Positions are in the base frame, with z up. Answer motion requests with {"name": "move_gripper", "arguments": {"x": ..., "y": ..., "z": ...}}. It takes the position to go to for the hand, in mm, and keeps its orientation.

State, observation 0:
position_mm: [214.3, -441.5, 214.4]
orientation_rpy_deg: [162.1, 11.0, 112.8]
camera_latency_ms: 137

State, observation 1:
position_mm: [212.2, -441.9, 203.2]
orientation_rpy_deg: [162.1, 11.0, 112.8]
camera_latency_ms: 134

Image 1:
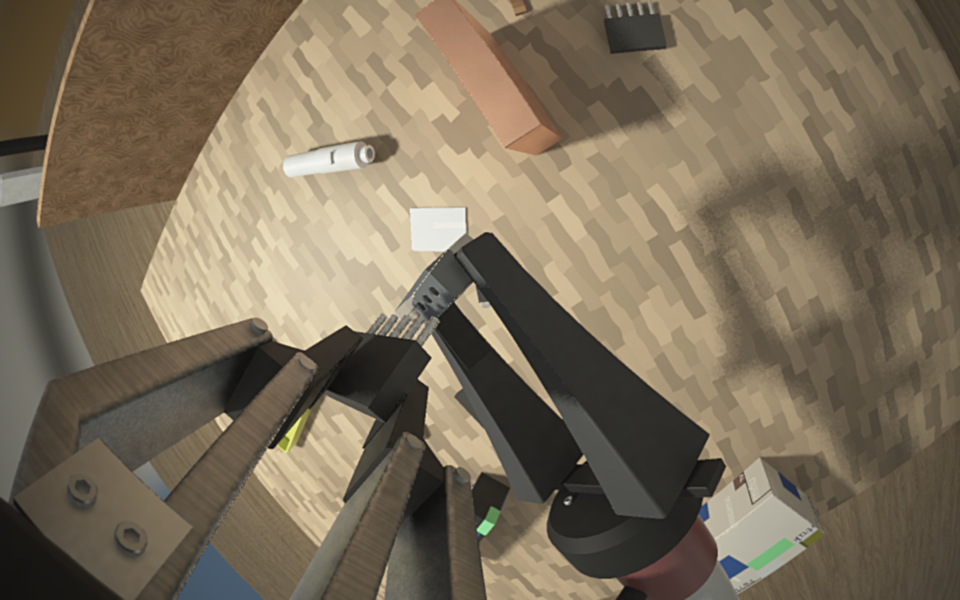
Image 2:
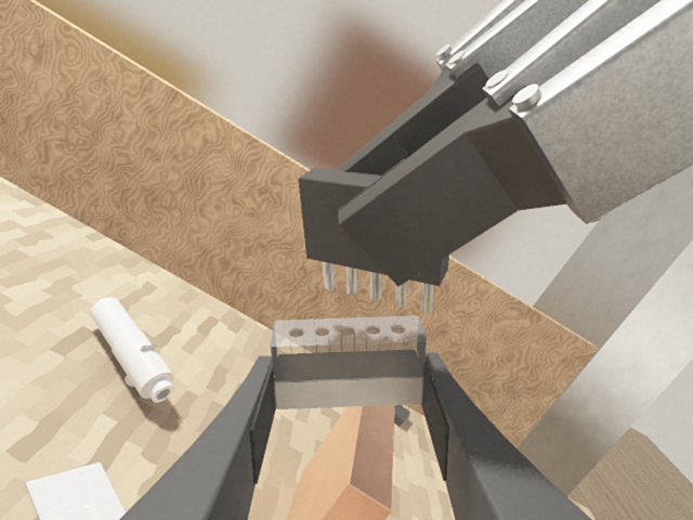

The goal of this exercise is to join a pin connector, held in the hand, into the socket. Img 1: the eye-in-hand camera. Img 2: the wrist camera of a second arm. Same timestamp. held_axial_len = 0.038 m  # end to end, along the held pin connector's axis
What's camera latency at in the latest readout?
134 ms
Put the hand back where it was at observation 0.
{"name": "move_gripper", "arguments": {"x": 214.3, "y": -441.5, "z": 214.4}}
